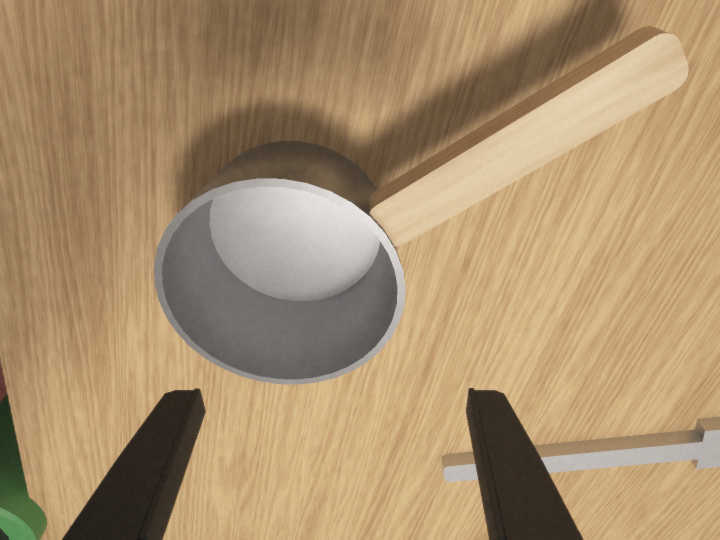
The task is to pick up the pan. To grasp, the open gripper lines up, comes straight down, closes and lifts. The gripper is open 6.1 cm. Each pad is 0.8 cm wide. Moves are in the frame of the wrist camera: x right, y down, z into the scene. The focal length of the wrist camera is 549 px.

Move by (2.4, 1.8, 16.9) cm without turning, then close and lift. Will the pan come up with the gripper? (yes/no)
no
